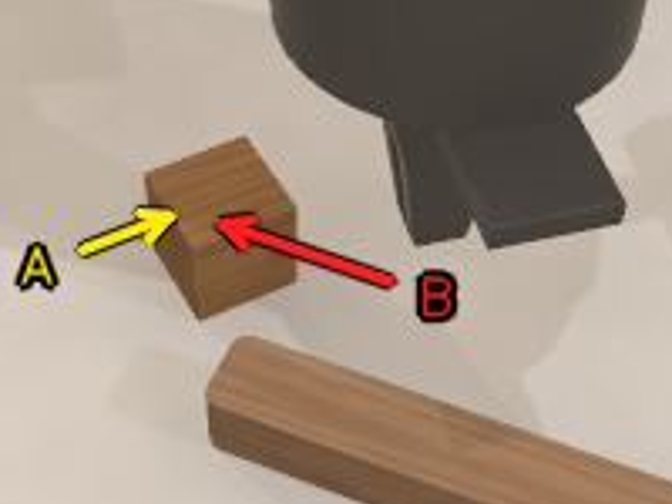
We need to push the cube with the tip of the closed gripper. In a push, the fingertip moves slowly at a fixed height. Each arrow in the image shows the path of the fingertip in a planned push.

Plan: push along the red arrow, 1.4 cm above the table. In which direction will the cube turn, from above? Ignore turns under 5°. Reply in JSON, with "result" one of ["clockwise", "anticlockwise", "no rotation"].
{"result": "anticlockwise"}
